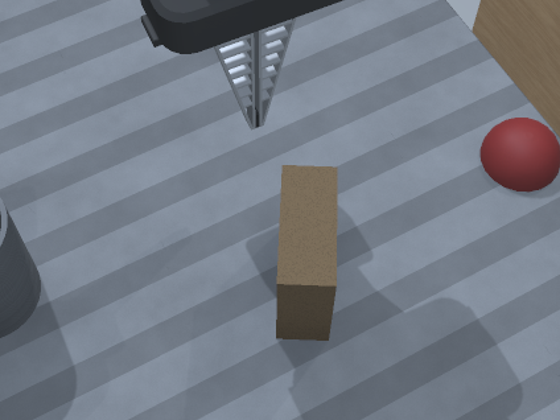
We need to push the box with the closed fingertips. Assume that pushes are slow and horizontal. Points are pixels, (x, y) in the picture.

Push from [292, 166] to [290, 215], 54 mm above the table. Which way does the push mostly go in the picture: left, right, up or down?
down

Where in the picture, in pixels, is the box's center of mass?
[306, 255]

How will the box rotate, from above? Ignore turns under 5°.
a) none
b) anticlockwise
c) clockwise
b
